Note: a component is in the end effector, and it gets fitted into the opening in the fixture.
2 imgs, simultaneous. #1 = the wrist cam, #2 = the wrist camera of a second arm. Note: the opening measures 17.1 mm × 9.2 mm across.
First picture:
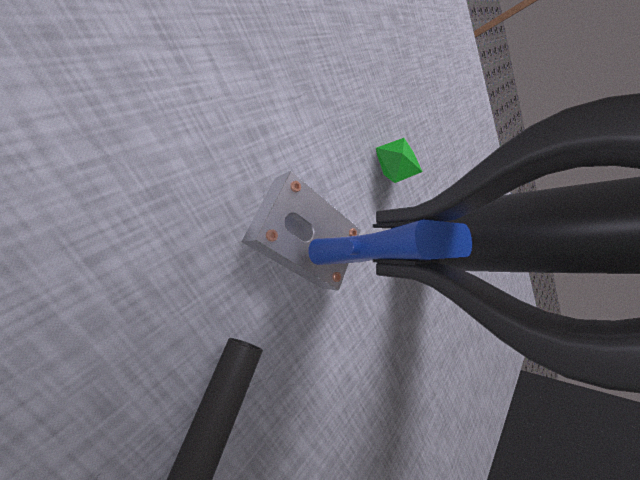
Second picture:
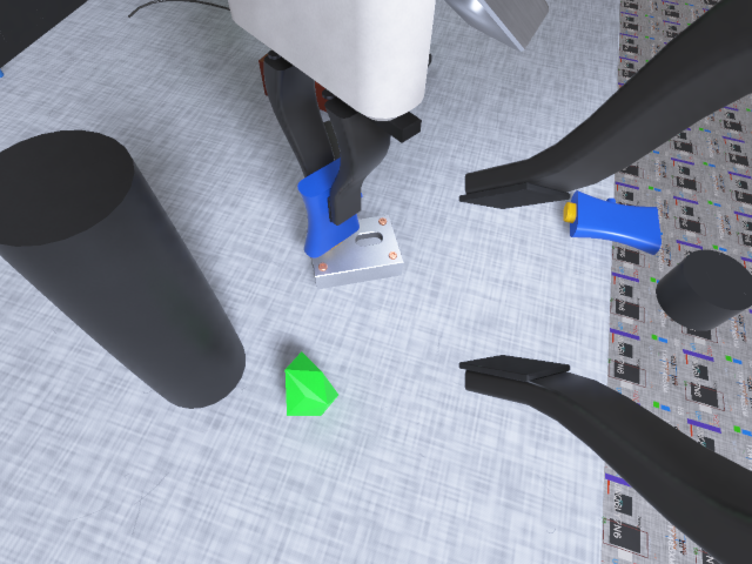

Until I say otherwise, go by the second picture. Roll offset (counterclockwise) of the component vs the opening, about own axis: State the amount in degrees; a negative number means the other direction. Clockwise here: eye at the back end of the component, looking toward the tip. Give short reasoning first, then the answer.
Across its tip, its midline runs from (322, 248) to (341, 236)
Matched to the opening, that would run from (320, 244) to (344, 240)
So it's rolled about 29° counterclockwise
Answer: 29

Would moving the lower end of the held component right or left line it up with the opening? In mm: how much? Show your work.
Tip at (332, 242), opening at (368, 238)
Gap along the axis ≈ 0.8 mm
Pushed straight in, it lands at (332, 243)
Its miss has a component of 36.6 px left
Scale that way ≈ 1.62 px/mm
Offset = 36.6 / 1.62 = 22.6 mm
Answer: right, 22.6 mm

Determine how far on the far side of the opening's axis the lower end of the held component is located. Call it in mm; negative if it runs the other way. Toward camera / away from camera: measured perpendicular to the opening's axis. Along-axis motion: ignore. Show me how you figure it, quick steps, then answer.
The second picture: tip at (332, 242), opening at (368, 238)
The first picture: tip at (332, 251), opening at (300, 227)
Let g be the gap along the axis, d the offset away from the second picture's camera, and s the offset to the right in the second picture
s ≈ -22.7 mm
In the second picture it looks -3.6 mm out along the axis: 0.6 g + 0.8 d + 0.06 s = -3.6
In the first picture it looks 14.6 mm out along the axis: 0.57 g - 0.63 d - 0.53 s = 14.6
Solving: g = 0.8 mm, d = -3.4 mm
Answer: -3.4

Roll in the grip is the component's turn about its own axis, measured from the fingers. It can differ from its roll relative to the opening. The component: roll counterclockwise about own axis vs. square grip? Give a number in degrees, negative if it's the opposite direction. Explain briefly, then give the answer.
Across its tip, its midline runs from (322, 248) to (341, 236)
Square in the fingers, that would run from (322, 248) to (341, 236)
So it's rolled about 0°
Answer: 0

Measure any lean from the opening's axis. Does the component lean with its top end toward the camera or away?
toward

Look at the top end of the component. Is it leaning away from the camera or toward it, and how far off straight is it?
Toward the camera, 2 degrees

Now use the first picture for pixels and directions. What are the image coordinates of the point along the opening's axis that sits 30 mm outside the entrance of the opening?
(343, 220)

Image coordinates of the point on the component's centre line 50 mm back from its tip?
(420, 242)

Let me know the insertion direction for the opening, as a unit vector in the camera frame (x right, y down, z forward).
[-0.63, 0.04, 0.78]

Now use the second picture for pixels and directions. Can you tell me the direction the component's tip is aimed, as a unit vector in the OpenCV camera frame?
[-0.09, 0.49, 0.87]

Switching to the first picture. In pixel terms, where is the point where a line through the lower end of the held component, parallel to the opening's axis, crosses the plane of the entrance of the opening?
(331, 252)

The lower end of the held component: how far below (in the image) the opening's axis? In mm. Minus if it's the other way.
13.4

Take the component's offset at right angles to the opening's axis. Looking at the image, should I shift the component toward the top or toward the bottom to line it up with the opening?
Shift it toward the top of the image.

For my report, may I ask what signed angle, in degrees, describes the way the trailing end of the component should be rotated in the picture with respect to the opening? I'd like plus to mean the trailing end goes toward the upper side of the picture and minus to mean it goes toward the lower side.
-3°

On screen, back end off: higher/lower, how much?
Higher, 3°
